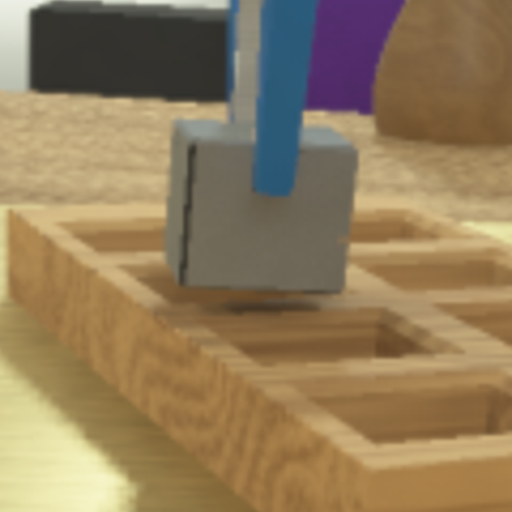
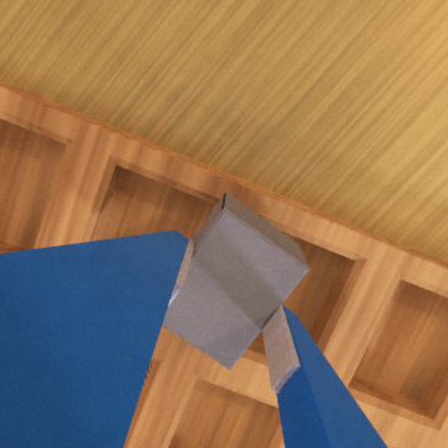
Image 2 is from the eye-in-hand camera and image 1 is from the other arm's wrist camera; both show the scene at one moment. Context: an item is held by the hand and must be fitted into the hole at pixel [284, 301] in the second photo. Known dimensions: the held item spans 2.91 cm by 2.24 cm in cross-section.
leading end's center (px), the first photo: (251, 277)
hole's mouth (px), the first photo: (236, 279)
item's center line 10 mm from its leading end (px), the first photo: (256, 221)
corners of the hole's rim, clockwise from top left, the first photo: (128, 266), (287, 259), (347, 292), (178, 301)
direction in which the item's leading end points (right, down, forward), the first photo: [-0.07, 0.91, 0.41]
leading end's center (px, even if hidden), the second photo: (228, 263)
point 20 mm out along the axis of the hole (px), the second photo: (292, 325)
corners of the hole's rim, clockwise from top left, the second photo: (262, 224), (357, 262), (305, 373), (214, 339)
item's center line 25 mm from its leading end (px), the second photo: (227, 292)
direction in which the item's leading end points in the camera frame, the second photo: [0.01, -0.29, 0.96]
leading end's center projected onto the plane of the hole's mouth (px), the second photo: (228, 259)
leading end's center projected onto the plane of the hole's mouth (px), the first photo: (249, 304)
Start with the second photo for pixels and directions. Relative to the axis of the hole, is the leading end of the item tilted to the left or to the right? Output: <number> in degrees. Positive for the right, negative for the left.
1
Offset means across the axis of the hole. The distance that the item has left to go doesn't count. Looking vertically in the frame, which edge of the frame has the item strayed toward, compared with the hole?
The top edge
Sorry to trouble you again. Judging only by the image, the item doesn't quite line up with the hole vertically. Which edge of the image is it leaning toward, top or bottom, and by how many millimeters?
Top, 11 mm
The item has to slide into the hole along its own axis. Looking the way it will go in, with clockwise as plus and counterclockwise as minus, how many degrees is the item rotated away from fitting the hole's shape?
+14°
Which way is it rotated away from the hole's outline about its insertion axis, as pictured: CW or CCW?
CW
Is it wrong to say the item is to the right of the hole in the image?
Yes
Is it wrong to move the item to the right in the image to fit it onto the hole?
No
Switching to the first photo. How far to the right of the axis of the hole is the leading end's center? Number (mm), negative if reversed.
3
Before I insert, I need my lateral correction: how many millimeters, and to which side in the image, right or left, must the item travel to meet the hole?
3 mm, left
